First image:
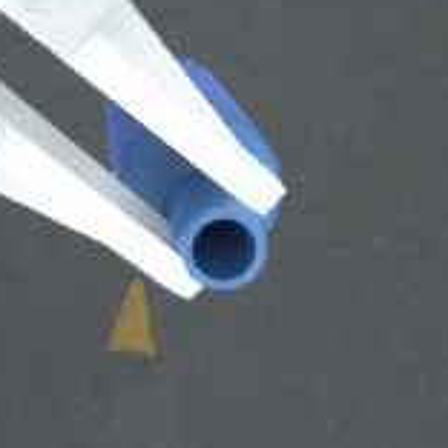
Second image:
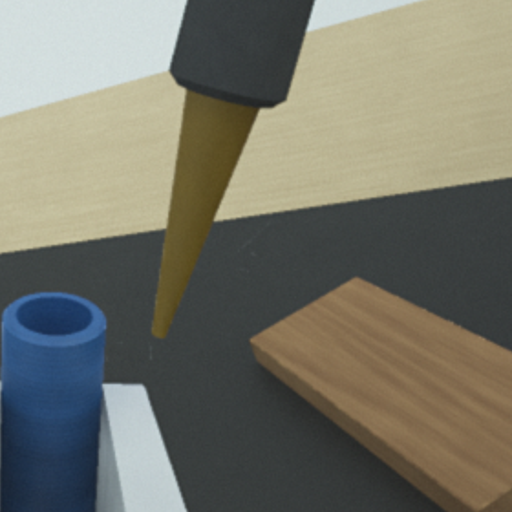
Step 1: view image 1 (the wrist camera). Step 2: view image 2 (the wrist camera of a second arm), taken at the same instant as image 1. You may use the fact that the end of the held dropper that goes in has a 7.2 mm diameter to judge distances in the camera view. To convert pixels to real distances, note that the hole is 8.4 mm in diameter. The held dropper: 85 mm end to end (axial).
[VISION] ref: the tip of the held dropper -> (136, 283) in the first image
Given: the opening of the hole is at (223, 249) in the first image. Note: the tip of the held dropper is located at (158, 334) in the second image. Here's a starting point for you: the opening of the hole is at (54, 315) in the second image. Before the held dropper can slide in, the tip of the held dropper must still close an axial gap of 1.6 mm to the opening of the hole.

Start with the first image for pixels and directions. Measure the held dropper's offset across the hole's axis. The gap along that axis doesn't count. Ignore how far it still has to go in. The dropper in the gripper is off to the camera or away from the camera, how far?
Away from the camera, 0.8 mm.
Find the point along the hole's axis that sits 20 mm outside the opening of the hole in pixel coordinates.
(244, 297)
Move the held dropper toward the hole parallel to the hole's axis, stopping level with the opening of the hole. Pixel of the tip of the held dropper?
(136, 280)
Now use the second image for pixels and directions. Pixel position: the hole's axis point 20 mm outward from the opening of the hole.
(60, 138)
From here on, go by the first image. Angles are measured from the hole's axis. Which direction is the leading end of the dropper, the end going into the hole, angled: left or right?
right
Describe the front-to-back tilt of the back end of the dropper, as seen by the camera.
Leaning away from the camera
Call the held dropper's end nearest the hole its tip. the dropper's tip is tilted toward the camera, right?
yes
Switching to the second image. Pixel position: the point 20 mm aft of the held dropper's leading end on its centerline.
(209, 145)
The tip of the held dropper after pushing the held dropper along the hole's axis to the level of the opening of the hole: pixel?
(157, 348)
